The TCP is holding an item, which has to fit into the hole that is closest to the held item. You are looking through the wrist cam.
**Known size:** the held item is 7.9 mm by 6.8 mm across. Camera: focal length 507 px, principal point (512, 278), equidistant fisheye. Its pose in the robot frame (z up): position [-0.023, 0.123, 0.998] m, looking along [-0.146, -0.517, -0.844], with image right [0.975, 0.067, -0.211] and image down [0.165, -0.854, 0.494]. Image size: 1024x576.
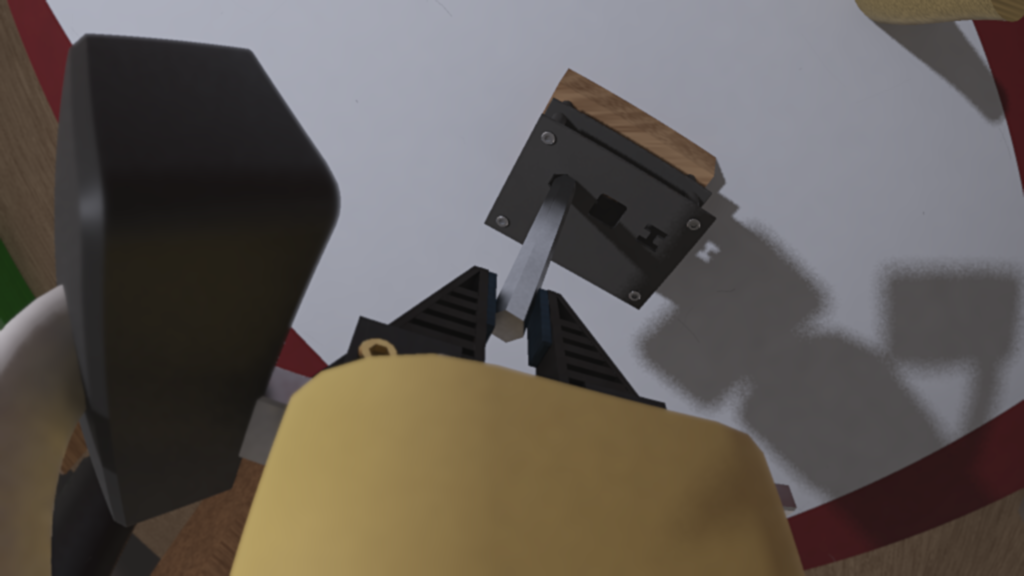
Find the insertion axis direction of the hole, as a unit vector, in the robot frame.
[0.05, 0.11, -0.99]
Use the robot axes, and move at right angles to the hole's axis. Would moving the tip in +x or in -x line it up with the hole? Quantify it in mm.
-x, 1.4 mm
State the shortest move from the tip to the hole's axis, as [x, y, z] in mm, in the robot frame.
[-1.4, -0.6, -0.1]
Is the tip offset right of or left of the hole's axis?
Right
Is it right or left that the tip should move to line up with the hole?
Left
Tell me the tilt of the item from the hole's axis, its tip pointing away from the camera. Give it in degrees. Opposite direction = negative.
6
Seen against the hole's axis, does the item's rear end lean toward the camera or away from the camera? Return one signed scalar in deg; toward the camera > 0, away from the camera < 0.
6
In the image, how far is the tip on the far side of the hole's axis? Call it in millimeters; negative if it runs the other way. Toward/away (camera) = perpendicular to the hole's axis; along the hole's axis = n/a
-0.9
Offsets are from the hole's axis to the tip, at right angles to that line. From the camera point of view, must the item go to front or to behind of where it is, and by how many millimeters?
To behind, 0.9 mm
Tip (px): (565, 185)
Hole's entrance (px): (561, 185)
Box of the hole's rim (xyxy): [549, 175, 572, 194]
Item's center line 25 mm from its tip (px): (552, 215)
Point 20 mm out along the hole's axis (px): (549, 213)
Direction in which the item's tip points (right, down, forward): [0.23, -0.50, 0.83]
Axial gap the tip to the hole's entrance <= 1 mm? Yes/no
Yes
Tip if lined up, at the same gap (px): (560, 186)
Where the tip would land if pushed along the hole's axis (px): (565, 184)
